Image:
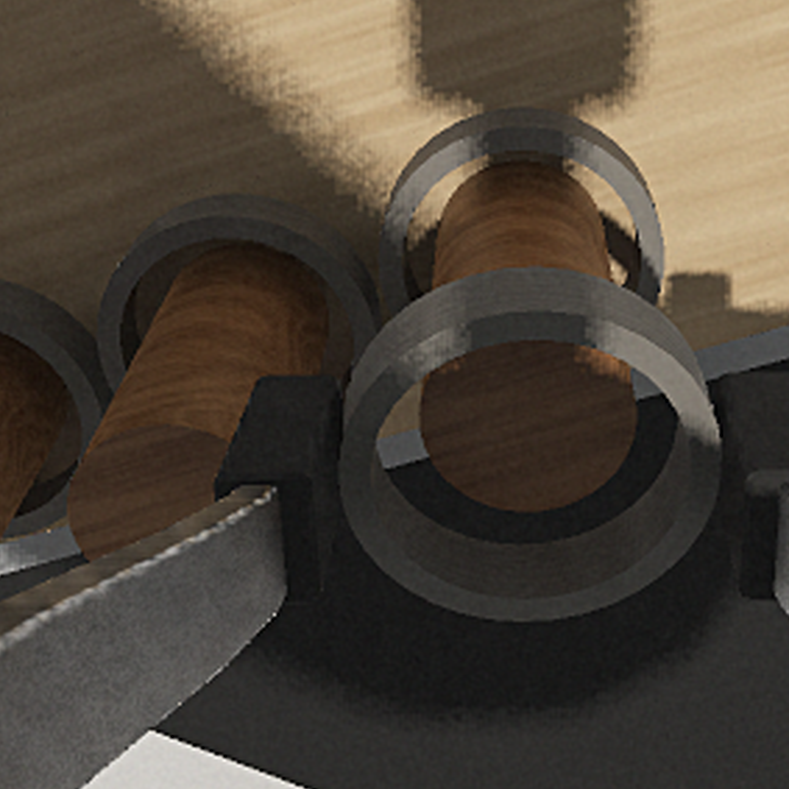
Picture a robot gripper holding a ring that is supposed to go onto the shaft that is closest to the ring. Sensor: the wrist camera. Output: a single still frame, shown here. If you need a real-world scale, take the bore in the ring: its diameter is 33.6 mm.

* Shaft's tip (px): [527, 419]
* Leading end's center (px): [526, 425]
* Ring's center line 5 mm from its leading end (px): [529, 452]
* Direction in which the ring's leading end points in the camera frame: [-0.04, -0.51, 0.86]
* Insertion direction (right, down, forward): [-0.01, -0.42, 0.91]
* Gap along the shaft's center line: 2.2 mm
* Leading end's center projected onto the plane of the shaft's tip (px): [526, 415]

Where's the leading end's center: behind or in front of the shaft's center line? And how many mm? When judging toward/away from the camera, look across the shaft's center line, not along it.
In front, 0.4 mm

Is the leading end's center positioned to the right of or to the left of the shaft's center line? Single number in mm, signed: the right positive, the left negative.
-0.2

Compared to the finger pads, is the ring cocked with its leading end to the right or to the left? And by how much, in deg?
Left, 3°

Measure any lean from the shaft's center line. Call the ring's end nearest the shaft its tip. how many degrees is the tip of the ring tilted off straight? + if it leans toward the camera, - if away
+6°

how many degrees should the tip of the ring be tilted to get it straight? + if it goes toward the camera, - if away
-6°
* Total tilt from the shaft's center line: 6°
